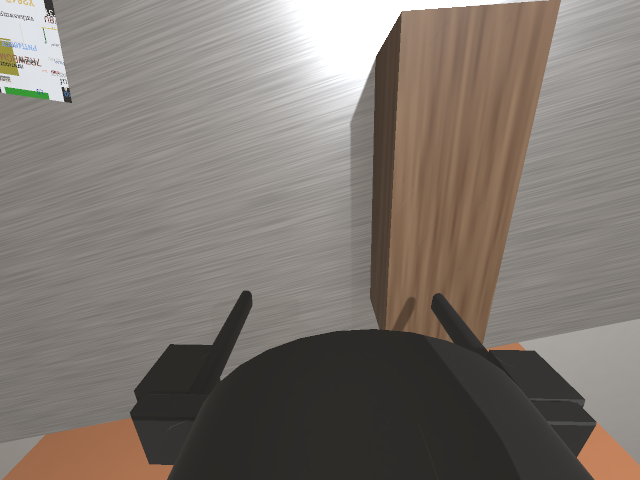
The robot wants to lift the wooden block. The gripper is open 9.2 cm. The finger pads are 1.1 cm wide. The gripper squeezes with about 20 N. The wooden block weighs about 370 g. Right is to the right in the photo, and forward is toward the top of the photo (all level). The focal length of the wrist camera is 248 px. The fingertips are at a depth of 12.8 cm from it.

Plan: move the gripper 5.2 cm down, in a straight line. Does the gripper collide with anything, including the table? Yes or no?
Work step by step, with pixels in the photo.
Path of the gripper's tip: [341, 299] to [336, 257]
Height above the table: 7.5 cm to 2.3 cm
After 1.9 cm, a finger hits the wooden block at [420, 287].
Answer: Yes
